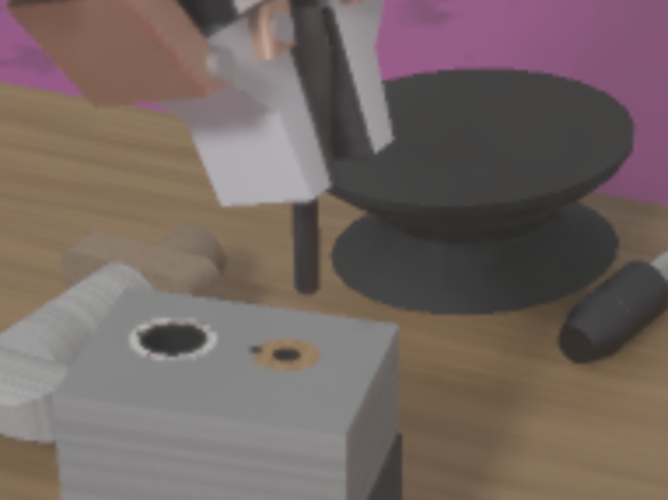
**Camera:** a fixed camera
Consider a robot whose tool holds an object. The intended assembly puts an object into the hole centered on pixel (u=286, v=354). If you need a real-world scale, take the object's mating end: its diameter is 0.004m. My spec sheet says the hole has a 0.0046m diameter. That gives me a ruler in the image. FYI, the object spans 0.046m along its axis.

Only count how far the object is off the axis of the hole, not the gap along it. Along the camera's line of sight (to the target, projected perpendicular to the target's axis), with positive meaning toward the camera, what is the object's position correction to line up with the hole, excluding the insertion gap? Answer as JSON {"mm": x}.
{"mm": -8.8}

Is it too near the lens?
Yes

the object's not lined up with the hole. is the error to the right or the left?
to the right
